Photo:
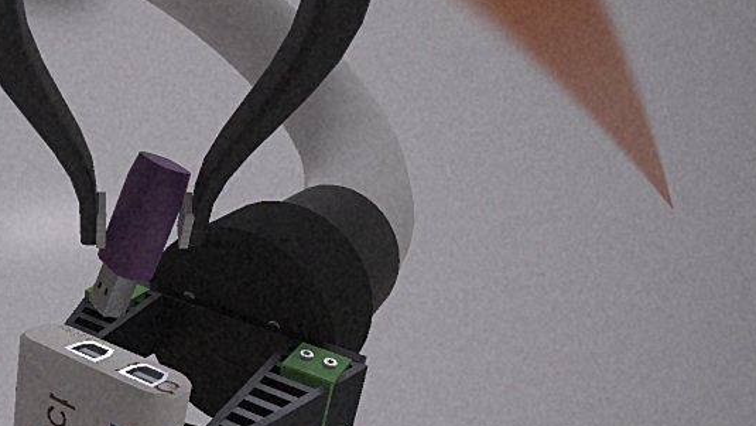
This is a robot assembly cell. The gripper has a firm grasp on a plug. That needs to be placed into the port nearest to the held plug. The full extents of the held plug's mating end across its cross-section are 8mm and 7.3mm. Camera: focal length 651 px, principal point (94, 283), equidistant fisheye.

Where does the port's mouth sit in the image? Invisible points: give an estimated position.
(91, 350)
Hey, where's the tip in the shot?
(107, 309)
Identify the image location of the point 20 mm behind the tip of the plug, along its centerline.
(135, 238)
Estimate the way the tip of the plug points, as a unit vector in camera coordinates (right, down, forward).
[-0.33, 0.87, 0.36]
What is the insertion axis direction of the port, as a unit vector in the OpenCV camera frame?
[-0.11, 0.95, 0.30]
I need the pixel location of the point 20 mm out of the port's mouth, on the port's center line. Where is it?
(100, 276)
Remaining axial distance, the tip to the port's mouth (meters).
0.0114 m
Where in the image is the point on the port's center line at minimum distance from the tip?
(96, 309)
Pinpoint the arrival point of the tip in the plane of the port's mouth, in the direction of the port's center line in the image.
(102, 350)
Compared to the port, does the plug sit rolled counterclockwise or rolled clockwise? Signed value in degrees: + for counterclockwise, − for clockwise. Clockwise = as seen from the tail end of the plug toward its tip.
-21.6
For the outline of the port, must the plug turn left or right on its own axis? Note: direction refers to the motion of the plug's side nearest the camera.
right
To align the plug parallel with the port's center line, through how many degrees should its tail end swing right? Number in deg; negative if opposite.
-13.3
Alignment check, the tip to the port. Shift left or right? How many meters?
0.0027 m left
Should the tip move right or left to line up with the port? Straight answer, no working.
left
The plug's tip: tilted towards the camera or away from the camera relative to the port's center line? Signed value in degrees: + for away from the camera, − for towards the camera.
4.0
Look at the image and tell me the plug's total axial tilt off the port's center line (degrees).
13.9
